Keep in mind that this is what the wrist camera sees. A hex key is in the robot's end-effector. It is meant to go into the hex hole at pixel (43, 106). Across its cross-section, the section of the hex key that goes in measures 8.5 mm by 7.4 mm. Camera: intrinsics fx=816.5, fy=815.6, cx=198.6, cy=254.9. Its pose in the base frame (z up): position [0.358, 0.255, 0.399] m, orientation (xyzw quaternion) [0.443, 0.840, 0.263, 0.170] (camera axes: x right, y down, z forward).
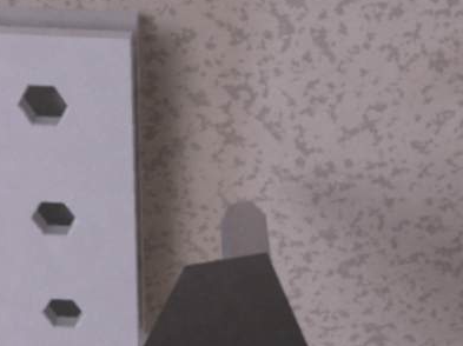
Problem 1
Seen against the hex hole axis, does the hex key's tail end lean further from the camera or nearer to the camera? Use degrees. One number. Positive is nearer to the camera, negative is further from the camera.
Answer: 2
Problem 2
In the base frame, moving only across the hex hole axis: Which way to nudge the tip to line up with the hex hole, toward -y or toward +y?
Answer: -y
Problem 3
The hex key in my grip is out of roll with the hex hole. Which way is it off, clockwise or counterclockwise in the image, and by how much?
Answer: Counterclockwise, by 13°.
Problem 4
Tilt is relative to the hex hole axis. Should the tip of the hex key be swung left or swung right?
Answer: It should be swung right.
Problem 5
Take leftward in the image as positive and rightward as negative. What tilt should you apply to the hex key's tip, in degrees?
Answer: -3°
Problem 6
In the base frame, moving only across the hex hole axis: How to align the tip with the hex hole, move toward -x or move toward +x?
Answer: +x
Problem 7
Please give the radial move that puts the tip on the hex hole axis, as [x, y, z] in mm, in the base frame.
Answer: [5.7, -40.8, 0.0]
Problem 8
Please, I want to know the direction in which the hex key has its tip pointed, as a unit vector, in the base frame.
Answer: [0.04, -0.03, -1.00]
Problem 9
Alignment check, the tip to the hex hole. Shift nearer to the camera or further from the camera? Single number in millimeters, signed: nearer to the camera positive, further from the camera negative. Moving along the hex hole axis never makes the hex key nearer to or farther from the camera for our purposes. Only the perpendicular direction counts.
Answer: 9.2
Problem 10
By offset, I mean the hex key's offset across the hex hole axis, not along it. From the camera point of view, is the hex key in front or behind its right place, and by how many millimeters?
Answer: Behind, 9.2 mm
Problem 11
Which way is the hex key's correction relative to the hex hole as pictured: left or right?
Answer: Left
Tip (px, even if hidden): [243, 217]
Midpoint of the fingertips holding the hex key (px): [236, 301]
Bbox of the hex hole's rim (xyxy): [20, 86, 66, 125]
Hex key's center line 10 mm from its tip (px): [245, 248]
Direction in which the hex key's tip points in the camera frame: [0.00, -0.58, 0.81]
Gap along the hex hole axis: 8.3 mm
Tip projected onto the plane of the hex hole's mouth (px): [243, 194]
